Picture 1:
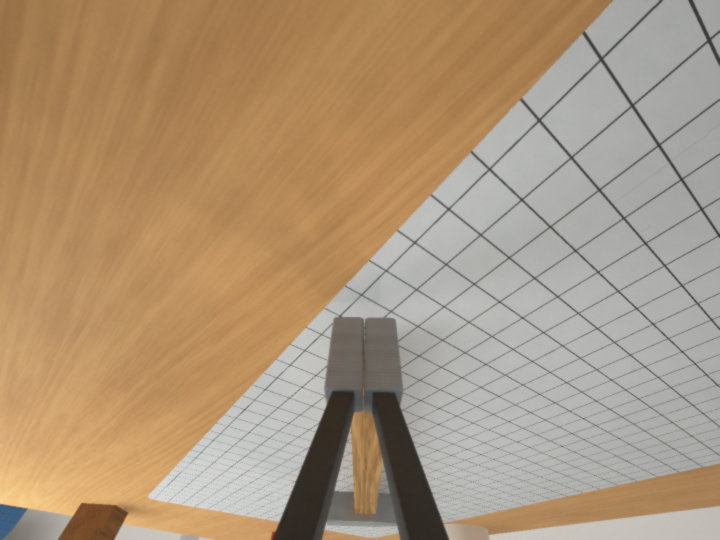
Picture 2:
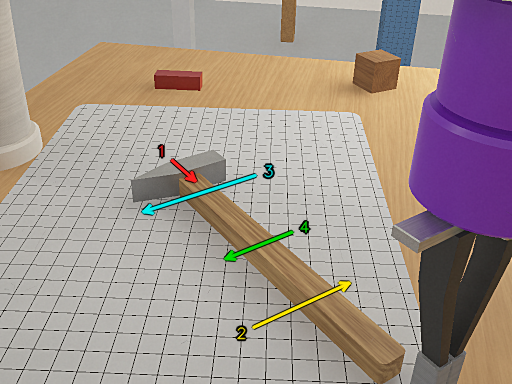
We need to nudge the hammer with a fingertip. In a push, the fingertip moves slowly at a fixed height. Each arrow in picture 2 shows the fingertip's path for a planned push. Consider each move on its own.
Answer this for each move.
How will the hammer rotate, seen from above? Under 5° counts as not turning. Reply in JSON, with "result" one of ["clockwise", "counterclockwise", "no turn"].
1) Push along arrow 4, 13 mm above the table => {"result": "clockwise"}
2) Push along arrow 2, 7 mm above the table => {"result": "counterclockwise"}
